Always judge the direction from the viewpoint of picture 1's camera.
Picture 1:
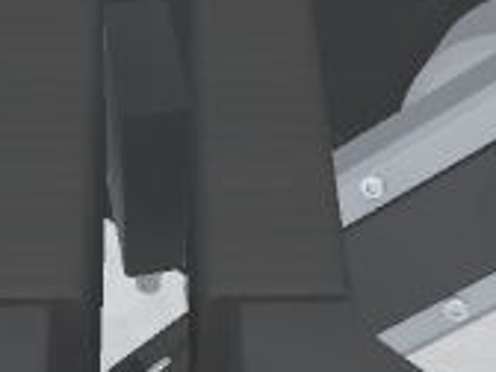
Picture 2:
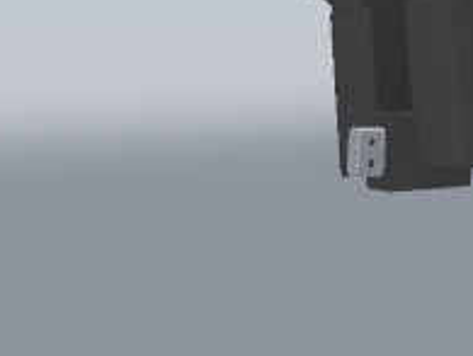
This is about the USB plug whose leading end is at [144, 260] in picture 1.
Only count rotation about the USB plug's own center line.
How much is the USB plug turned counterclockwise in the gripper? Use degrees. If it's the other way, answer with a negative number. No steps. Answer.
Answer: 10

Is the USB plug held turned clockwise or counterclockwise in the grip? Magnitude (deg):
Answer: Counterclockwise, 10°
